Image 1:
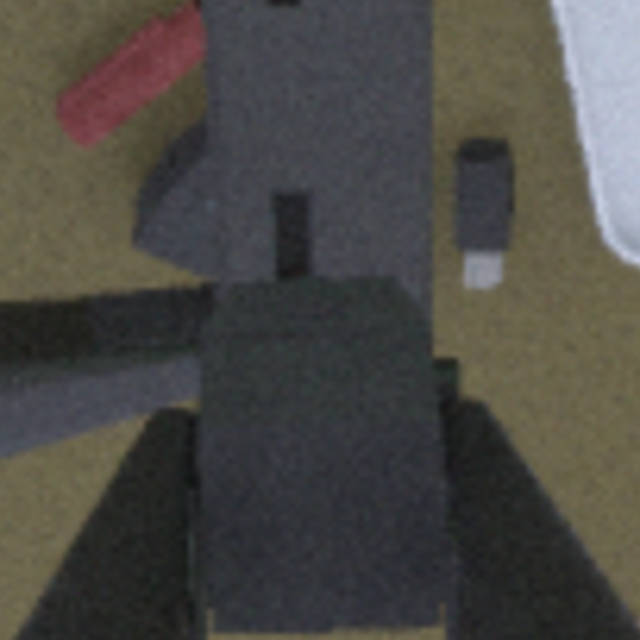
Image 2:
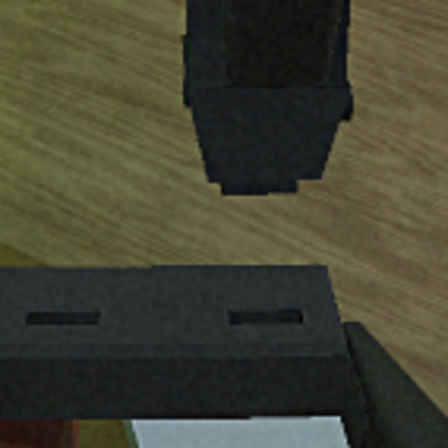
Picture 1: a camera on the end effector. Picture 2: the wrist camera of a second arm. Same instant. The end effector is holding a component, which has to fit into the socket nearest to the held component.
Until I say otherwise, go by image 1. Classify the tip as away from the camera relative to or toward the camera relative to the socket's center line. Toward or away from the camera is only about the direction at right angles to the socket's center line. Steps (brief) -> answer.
Image 1: tip at [315, 326], socket at [292, 243]
Image 2: tip at [258, 190], socket at [265, 314]
Let g be the gap along the axis, d the offset away from image 1's camera, and s the offset to the right in image 1
s ≈ 3.2 mm
In image 1 it looks 10.5 mm out along the axis: 0.46 g + 0.89 d - 0.01 s = 10.5
In image 2 it looks 24.3 mm out along the axis: 0.78 g + 0.07 d + 0.62 s = 24.3
Solving: g = 28.9 mm, d = -3.1 mm
So: Toward
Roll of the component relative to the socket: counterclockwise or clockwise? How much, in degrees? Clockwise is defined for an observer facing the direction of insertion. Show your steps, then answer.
Across its tip, its midline runs from [300, 326] to [330, 325]
Matched to the socket, that would run from [300, 326] to [330, 325]
So it's rolled about 0°
So: 0°
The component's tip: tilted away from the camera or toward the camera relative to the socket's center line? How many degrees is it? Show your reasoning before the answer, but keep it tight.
Tip at [315, 326]
30 mm back along its center line: [319, 451]
If it were straight, that would be at [316, 457]
The difference has a component of 5.9 px toward the camera
At about 7.37 px/mm, that's 5.9 / 7.37 = 0.8 mm
Its back end leans asin(0.8 / 30) = 2° that way, so its tip points away from the camera
So: Away, 2°
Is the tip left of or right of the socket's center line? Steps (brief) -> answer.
Tip at [315, 326], socket at [292, 243]
Gap along the axis ≈ 28.8 mm
Pushed straight in, it lands at [315, 224]
Its miss has a component of 22.6 px right
Scale that way ≈ 7.1 px/mm
Offset = 22.6 / 7.1 = 3.2 mm
So: Right
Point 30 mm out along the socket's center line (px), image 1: [290, 350]
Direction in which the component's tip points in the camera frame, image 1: [-0.02, -0.37, 0.93]
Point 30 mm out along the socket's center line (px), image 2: [275, 193]
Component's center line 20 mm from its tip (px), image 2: [260, 97]
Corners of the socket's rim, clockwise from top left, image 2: [227, 308], [301, 307], [304, 320], [229, 322]
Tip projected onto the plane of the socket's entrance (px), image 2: [251, 305]
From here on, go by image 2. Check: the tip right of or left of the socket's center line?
Left
